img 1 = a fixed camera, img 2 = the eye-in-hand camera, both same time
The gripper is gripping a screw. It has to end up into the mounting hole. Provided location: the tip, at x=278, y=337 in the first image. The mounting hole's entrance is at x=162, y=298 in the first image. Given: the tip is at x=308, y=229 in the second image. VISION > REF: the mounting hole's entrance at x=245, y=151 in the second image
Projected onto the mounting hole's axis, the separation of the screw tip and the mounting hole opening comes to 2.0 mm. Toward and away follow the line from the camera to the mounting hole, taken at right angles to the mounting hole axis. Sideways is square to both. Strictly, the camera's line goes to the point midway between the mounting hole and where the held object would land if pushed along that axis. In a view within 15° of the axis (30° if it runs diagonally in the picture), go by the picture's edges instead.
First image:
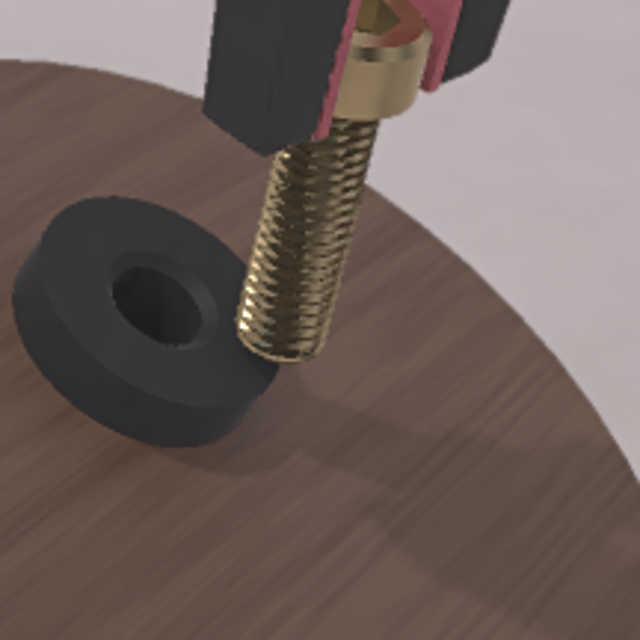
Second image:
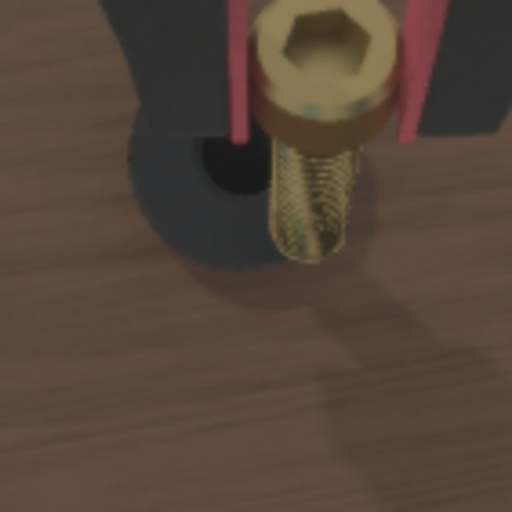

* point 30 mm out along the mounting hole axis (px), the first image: x=334, y=59
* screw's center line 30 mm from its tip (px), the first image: x=350, y=45
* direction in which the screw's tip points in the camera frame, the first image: [-0.14, 0.84, 0.53]
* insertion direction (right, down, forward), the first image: [-0.43, 0.69, 0.59]
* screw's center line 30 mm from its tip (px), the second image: x=324, y=67
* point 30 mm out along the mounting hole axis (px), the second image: x=294, y=75
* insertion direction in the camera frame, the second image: [-0.13, 0.00, 0.99]
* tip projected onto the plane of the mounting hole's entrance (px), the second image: x=304, y=232
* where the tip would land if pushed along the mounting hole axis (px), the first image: x=267, y=351
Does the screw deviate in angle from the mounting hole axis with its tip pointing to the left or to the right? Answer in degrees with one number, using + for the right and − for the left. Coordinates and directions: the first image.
+19.0
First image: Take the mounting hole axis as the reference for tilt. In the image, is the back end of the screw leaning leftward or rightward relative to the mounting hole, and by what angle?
Leftward, 19.0°
